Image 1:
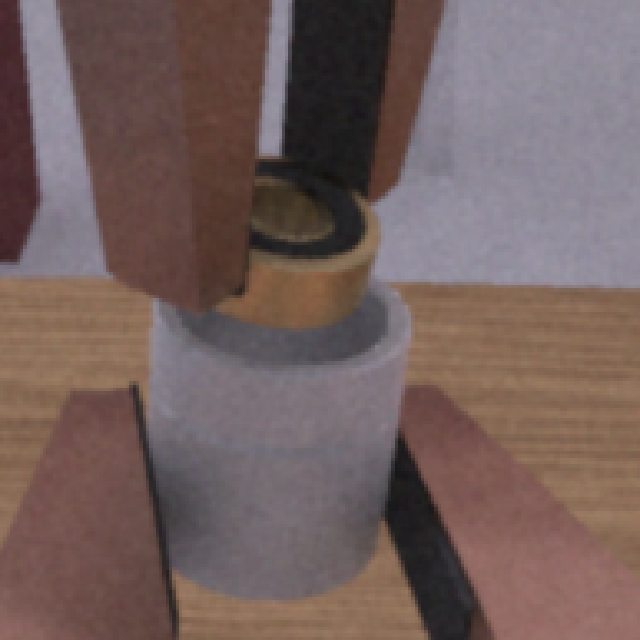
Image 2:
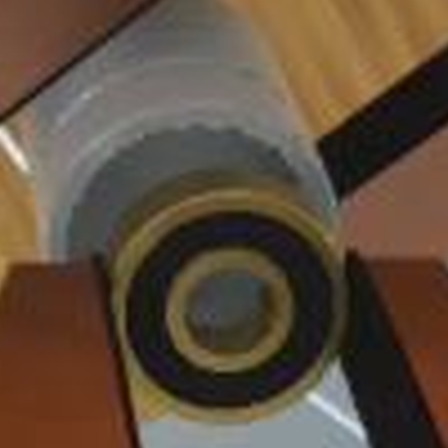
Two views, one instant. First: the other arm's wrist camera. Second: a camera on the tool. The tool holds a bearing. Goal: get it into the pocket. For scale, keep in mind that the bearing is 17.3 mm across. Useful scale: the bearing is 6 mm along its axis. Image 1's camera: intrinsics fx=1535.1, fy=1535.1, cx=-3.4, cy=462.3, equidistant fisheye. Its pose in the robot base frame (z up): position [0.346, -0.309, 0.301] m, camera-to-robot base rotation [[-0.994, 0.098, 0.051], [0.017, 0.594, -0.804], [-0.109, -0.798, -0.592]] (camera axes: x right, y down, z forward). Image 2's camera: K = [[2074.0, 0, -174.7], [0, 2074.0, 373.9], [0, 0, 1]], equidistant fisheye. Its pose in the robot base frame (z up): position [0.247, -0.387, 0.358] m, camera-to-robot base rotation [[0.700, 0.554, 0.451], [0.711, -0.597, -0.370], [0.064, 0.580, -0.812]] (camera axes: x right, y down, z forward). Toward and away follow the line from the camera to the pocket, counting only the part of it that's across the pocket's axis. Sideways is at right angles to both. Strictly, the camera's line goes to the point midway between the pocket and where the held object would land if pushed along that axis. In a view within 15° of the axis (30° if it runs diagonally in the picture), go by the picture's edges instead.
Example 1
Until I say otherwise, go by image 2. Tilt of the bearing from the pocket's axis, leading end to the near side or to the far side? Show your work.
If it were straight, the bearing would be seen about 31° from end-on
It's seen about 22° from end-on
Its tail end leans 31 - 22 = 9° to the near side, so its leading end points to the far side
So: far side
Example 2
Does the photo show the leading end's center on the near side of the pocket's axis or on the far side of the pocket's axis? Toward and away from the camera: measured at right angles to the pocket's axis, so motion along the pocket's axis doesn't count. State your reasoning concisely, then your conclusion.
Image 2: leading end at [217, 283], pocket at [191, 239]
Image 1: leading end at [263, 265], pocket at [283, 306]
Let g be the gap along the axis, d the offset away from image 2's camera, and s the offset to the right in image 2
s ≈ 0.9 mm
In image 2 it looks 3.5 mm out along the axis: 0.5 g + 0.87 d = 3.5
In image 1 it looks 3.2 mm out along the axis: 0.87 g + 0.1 d - 0.48 s = 3.2
Solving: g = 4.0 mm, d = 1.7 mm
So: far side
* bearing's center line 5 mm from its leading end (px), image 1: [276, 214]
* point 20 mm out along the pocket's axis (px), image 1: [301, 84]
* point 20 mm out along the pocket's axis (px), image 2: [235, 388]
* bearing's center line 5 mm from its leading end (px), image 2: [228, 308]
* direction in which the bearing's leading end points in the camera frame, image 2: [0.03, -0.38, 0.92]
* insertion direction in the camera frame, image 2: [0.01, -0.53, 0.84]
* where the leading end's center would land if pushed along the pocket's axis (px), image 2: [209, 256]
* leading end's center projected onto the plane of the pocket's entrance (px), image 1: [259, 307]
